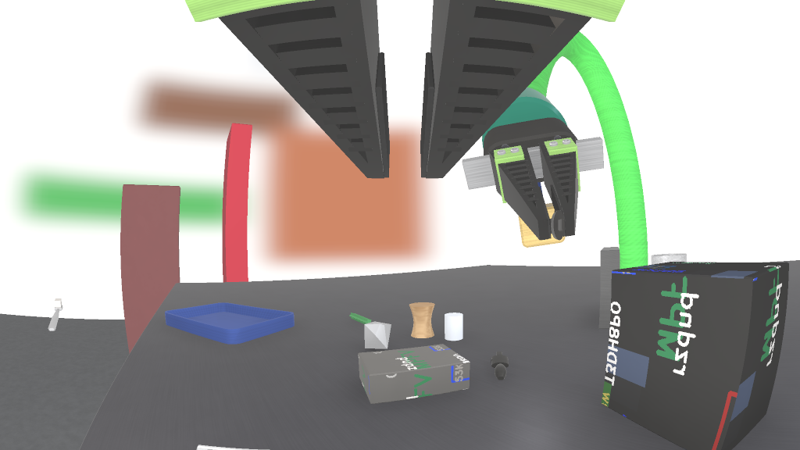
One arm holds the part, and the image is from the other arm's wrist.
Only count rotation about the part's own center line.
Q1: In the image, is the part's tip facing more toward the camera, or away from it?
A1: toward

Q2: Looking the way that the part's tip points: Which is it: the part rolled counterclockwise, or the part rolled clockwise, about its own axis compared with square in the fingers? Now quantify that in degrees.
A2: counterclockwise, 7°

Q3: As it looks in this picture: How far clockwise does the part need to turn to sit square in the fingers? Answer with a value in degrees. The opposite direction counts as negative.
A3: -7

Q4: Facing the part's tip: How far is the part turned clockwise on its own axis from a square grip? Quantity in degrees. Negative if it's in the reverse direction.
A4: 7

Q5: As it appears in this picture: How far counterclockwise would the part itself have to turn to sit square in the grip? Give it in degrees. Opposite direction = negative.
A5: 7
